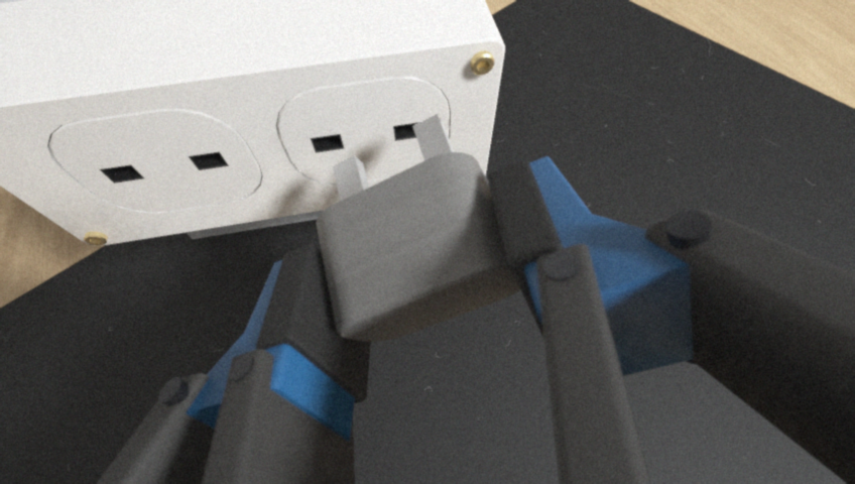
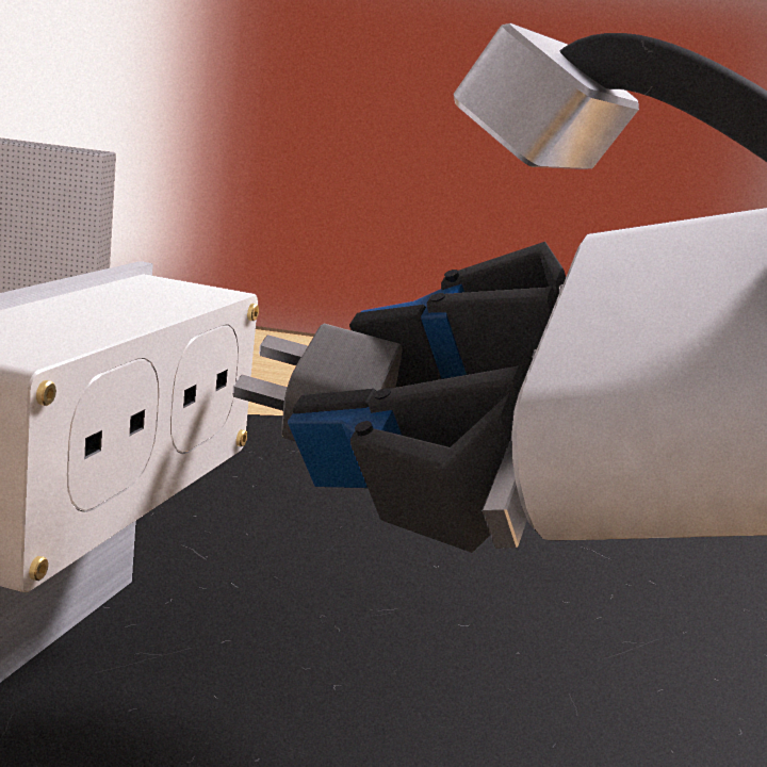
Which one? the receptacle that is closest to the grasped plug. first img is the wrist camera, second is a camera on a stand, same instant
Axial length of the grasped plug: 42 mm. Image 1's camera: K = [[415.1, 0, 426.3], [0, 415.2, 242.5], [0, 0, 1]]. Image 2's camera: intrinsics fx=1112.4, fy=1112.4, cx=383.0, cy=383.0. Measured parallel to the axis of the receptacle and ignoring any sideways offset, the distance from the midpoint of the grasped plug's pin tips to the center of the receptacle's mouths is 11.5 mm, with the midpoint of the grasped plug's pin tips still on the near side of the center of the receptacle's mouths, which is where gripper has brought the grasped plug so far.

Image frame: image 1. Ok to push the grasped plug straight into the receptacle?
No. Swing the grasped plug's back end 5° left and 6° toward the camera, pivoting on its leading end. Turn it 22° clockwise, as seen from its back end. Move the grasped plug 4.3 mm left and 8.7 mm away from the camera. Then guide it straight in.
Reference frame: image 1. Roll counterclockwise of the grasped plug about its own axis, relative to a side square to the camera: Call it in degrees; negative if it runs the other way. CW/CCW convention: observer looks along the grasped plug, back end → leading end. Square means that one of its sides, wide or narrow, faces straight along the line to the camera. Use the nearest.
16
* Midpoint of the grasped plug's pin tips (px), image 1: [386, 143]
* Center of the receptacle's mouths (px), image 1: [368, 137]
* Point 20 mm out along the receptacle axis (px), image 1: [377, 196]
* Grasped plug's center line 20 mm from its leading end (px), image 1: [407, 214]
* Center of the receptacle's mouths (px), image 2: [206, 387]
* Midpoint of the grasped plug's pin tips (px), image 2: [249, 364]
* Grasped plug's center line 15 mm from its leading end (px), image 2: [296, 377]
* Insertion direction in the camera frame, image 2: [-0.95, -0.19, 0.25]
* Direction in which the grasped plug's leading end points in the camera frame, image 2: [-0.96, -0.26, 0.13]
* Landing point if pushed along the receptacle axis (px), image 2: [214, 357]
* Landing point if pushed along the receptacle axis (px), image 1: [380, 110]
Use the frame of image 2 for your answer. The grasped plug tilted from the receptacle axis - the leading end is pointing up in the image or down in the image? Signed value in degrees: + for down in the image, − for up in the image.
-4
